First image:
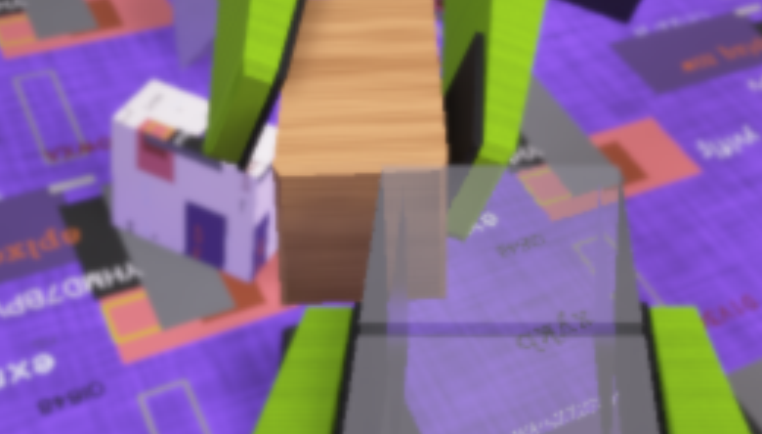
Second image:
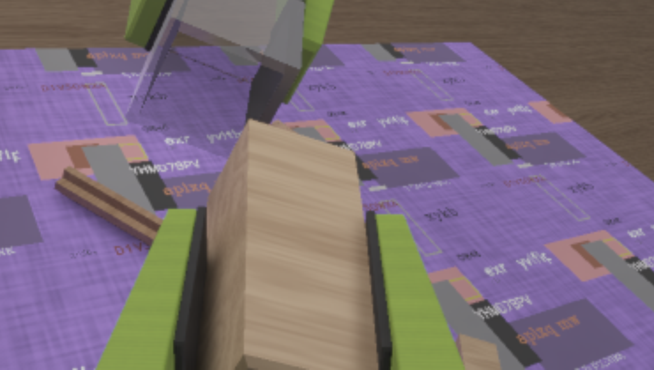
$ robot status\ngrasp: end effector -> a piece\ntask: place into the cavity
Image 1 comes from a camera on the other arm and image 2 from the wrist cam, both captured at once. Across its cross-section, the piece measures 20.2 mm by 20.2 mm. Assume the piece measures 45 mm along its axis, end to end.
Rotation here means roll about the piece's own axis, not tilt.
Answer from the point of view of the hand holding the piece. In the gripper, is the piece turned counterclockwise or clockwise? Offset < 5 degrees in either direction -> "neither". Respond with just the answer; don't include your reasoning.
Clockwise
